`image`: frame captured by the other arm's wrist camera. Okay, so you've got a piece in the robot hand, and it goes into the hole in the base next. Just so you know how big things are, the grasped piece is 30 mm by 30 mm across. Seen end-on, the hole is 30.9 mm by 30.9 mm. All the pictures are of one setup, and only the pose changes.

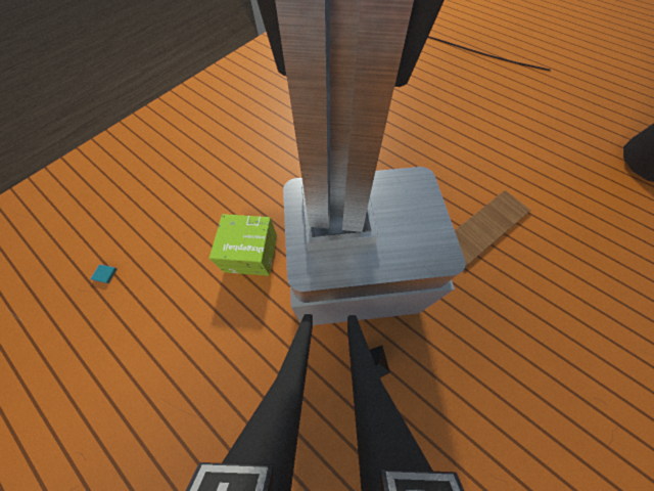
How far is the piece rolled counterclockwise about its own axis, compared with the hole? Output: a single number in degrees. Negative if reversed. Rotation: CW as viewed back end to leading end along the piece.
-13.2
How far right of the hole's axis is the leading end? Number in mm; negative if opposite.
0.0

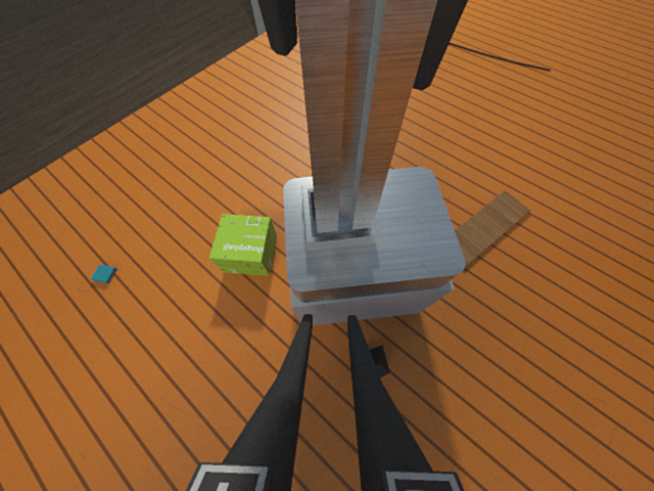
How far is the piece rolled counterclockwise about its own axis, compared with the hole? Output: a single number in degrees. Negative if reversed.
-0.4
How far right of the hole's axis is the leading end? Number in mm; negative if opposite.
1.9

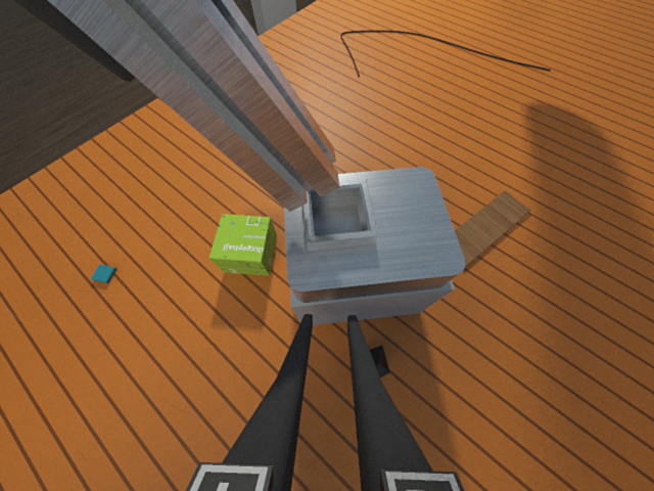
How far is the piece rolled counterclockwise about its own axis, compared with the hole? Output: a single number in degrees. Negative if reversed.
0.9
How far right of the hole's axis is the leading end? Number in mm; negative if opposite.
-13.9
